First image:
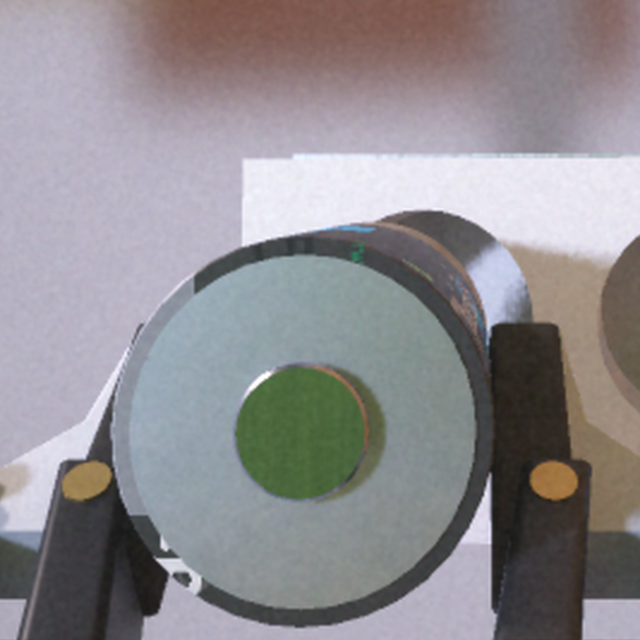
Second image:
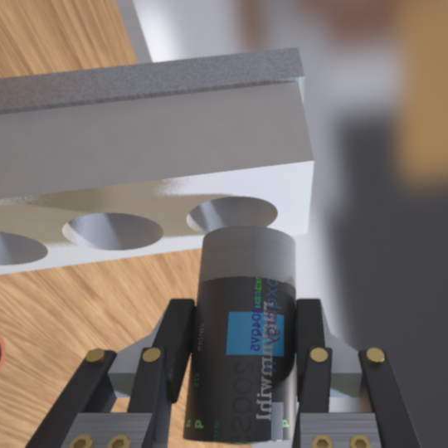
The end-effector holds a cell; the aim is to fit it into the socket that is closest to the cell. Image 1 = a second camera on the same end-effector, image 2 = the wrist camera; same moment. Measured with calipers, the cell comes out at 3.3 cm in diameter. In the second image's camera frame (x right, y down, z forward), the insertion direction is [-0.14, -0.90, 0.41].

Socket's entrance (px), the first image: (422, 321)

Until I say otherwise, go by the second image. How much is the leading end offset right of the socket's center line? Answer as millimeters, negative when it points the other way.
5.1

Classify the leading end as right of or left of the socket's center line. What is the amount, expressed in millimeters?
5.1 mm right
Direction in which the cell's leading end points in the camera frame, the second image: [0.00, -0.91, 0.42]
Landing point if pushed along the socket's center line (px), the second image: (246, 214)
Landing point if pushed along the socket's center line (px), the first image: (389, 329)
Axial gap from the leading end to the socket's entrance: 11.3 mm
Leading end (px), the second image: (249, 243)

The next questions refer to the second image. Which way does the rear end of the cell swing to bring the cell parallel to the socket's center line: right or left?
Right

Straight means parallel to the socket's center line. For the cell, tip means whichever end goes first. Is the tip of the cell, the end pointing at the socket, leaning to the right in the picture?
Yes
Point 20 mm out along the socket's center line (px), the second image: (237, 269)
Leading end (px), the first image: (371, 338)
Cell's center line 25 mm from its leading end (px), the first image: (351, 365)
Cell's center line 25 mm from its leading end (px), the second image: (246, 313)
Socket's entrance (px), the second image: (233, 218)

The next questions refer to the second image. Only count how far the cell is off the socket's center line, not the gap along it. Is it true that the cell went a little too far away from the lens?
No

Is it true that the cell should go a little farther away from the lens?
Yes

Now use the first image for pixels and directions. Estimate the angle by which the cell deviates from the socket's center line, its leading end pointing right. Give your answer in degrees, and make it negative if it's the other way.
-8

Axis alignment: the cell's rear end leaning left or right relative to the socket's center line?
Right
